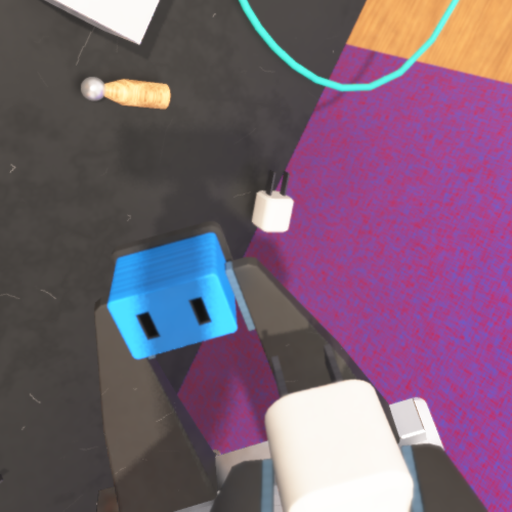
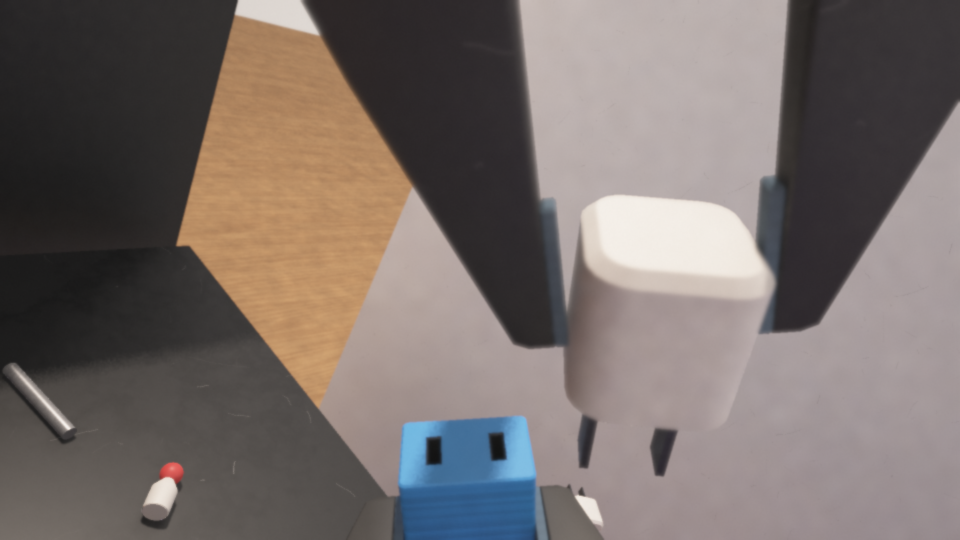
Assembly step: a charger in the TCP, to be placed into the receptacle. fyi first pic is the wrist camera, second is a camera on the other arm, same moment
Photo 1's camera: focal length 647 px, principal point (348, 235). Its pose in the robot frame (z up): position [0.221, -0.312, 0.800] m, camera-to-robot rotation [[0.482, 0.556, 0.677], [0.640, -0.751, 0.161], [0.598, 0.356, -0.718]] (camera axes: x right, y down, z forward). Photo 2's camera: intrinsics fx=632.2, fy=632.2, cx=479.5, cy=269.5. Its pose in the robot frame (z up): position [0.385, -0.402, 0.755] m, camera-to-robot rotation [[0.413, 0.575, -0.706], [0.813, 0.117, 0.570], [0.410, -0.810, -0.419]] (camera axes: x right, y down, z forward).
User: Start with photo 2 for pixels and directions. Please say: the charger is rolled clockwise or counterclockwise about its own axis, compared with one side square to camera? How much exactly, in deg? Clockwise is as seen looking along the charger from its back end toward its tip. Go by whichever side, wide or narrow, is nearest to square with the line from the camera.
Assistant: counterclockwise, 15°

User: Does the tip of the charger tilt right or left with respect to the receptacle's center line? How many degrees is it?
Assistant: left, 5°

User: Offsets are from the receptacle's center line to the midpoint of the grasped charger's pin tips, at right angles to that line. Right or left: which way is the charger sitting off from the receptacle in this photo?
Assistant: right

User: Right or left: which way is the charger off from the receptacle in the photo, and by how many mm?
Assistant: Right, 28.3 mm

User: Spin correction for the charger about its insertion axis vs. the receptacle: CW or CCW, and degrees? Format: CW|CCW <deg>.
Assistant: CCW 9

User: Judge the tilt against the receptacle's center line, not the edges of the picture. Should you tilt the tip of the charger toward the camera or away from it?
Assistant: toward

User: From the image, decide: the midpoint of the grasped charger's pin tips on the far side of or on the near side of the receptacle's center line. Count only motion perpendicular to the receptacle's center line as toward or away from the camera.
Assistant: near side

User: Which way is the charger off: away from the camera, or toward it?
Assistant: toward

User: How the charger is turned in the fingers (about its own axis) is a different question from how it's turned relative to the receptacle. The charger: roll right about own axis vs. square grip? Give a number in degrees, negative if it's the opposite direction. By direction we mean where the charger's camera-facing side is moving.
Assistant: -1

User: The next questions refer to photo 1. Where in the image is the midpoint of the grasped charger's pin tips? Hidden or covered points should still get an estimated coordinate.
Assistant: (301, 358)

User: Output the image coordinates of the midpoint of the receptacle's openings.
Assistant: (174, 318)

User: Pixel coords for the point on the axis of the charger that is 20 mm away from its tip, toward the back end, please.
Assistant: (322, 424)

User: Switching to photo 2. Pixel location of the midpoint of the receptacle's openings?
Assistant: (465, 448)

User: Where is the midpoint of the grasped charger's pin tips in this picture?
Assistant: (619, 459)

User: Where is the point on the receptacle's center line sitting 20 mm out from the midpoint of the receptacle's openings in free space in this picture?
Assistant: (461, 365)

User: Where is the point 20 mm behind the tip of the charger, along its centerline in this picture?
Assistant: (640, 371)

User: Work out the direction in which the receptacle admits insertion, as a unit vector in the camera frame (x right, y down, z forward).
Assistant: [0.03, 0.89, 0.46]

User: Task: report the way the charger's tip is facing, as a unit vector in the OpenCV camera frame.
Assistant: [-0.05, 0.84, 0.54]

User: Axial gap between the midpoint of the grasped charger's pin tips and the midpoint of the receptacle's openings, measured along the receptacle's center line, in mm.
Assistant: 9.2 mm

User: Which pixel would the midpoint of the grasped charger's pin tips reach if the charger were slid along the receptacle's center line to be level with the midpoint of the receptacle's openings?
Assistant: (615, 497)

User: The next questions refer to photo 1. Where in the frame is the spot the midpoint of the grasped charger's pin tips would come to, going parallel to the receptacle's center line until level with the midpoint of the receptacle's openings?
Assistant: (296, 334)

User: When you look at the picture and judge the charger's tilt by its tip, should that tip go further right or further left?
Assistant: The tip should go further right.

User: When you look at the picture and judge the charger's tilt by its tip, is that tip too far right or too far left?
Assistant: The tip is too far left.
